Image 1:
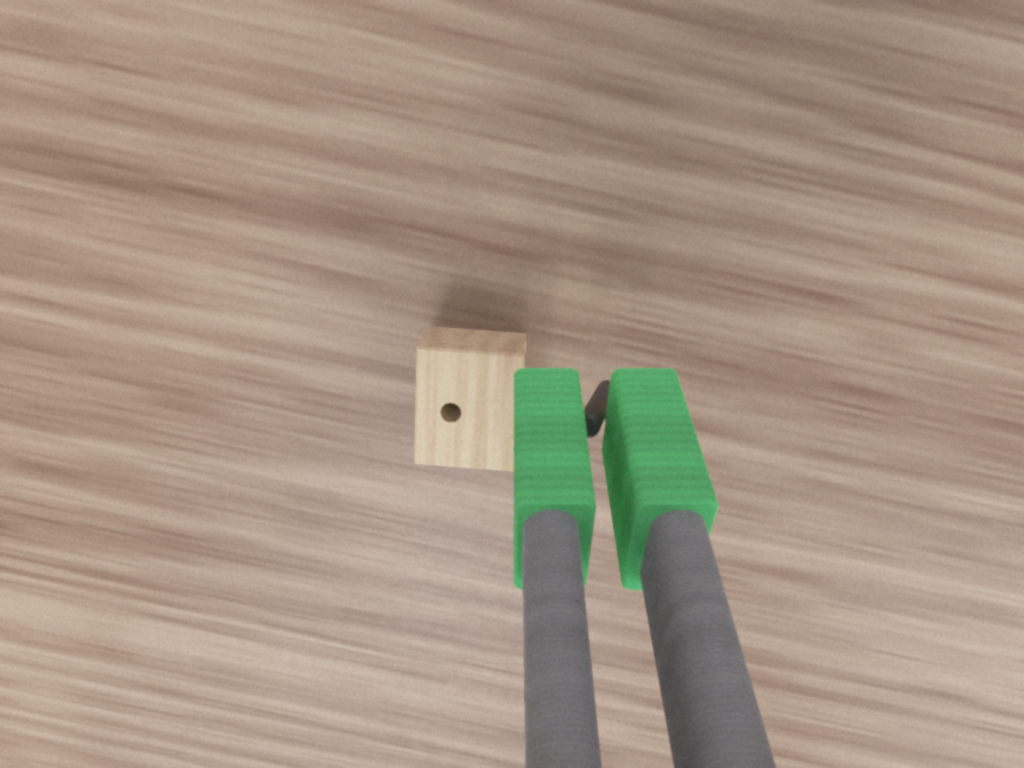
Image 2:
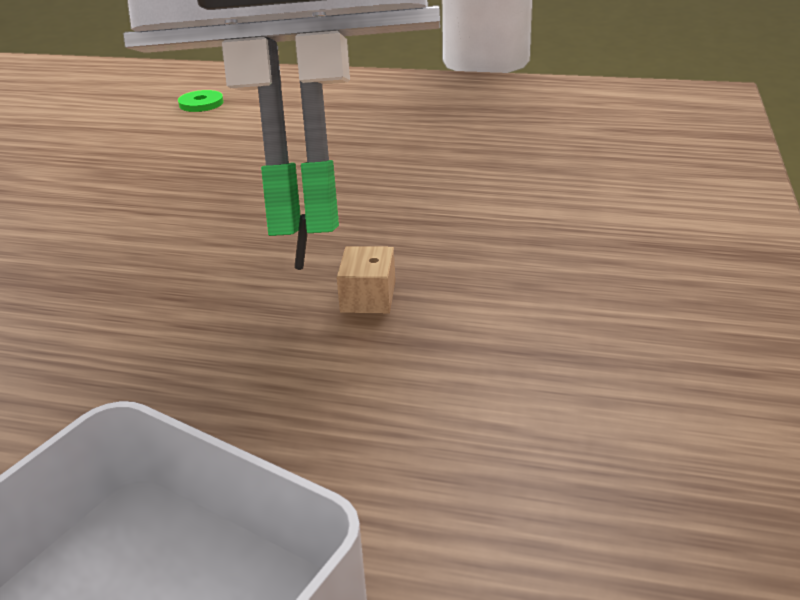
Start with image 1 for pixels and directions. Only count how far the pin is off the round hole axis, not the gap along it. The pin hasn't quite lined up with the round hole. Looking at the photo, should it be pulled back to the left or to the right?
It should be pulled back to the left.
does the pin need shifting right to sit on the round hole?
no
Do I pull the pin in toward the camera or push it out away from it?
Push it out away from the camera, 8.1 mm.
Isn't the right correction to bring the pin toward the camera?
No
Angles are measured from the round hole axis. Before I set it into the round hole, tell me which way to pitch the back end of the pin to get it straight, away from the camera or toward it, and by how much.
Away from the camera by 4°
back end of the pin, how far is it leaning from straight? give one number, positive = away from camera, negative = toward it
-4°
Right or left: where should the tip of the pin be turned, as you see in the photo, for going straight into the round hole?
left
